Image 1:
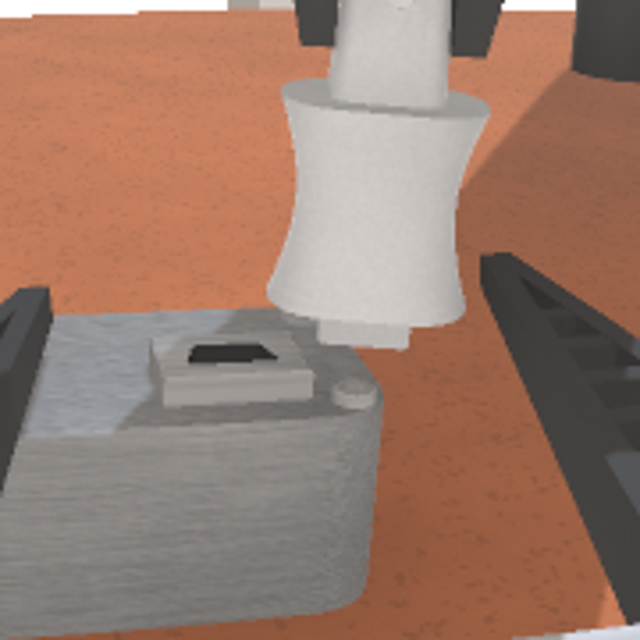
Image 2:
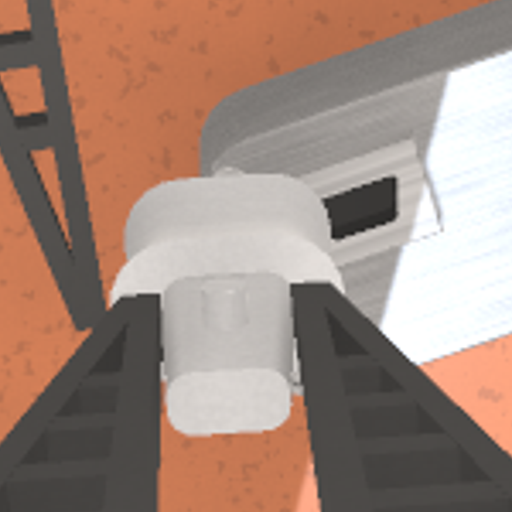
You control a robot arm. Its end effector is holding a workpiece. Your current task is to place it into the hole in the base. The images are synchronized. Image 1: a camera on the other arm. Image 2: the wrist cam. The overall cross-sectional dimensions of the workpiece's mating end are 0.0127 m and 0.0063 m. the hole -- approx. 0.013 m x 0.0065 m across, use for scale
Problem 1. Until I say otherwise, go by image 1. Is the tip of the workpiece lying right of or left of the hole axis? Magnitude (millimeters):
Right, 18 mm
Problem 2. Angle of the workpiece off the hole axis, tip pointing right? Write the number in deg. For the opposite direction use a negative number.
-1
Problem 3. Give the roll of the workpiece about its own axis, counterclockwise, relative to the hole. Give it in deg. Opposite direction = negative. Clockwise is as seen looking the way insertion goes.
-16
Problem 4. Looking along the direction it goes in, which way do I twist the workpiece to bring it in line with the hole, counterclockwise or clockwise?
Twist it 16° counterclockwise.
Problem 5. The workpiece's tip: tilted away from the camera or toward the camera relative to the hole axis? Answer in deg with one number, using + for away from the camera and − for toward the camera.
1
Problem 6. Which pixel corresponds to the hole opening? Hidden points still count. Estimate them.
(229, 353)
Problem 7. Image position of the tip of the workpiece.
(361, 337)
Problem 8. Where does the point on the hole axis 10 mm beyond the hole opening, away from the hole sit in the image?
(232, 286)
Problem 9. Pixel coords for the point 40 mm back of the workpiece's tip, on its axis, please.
(390, 57)
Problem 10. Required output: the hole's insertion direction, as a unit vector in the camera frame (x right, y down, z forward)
[-0.07, 0.93, 0.36]
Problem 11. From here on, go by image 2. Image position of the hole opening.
(358, 209)
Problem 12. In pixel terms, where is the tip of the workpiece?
(228, 227)
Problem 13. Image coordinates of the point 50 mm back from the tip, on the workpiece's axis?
(228, 355)
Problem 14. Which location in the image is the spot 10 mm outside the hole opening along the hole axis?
(365, 231)
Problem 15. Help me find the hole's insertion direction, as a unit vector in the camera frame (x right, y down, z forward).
[-0.07, -0.35, 0.93]
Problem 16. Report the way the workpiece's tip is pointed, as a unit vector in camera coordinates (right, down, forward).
[-0.05, -0.33, 0.94]
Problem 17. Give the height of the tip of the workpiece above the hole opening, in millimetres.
4 mm
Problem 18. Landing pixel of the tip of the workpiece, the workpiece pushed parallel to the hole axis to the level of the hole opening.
(227, 219)
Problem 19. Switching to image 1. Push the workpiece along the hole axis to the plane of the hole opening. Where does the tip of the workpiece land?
(360, 361)
